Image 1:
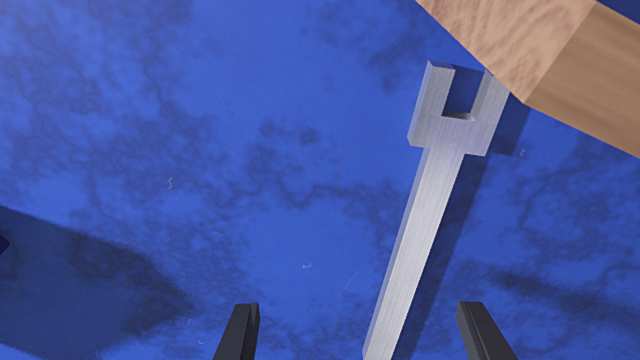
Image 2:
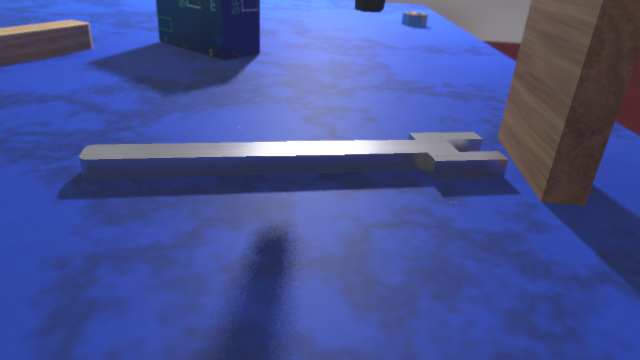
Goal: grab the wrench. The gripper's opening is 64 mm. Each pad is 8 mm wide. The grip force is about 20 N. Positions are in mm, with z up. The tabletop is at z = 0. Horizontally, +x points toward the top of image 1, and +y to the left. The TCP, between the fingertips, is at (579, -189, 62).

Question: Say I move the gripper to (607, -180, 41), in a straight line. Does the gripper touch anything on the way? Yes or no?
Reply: No

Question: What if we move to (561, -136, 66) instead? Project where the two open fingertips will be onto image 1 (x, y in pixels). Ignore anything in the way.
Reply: (105, 357) and (294, 355)

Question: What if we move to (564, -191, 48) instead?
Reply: (273, 310) and (447, 309)

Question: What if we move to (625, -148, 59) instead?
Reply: (101, 186) and (331, 183)

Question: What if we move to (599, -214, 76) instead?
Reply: (339, 297) and (571, 295)

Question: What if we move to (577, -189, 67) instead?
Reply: (257, 326) and (460, 324)

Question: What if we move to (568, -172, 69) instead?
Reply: (206, 351) and (404, 349)
